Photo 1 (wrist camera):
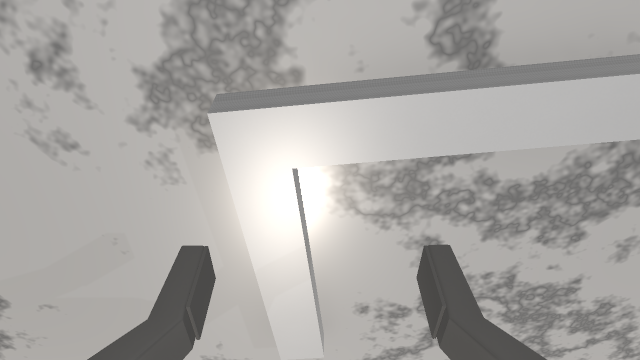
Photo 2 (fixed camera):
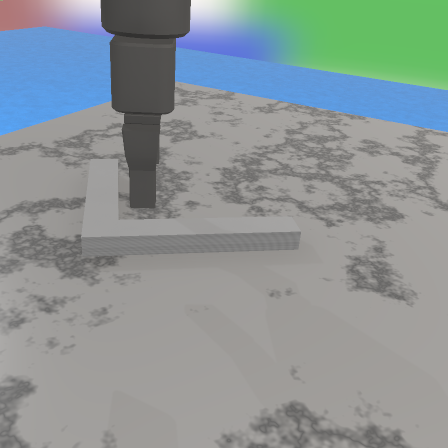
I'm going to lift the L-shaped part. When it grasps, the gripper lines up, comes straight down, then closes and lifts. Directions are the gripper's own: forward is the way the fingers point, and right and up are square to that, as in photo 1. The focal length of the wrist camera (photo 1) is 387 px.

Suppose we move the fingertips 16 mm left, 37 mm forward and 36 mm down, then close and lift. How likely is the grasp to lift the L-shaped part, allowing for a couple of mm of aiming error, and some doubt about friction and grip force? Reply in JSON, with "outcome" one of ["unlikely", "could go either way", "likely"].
{"outcome": "likely"}
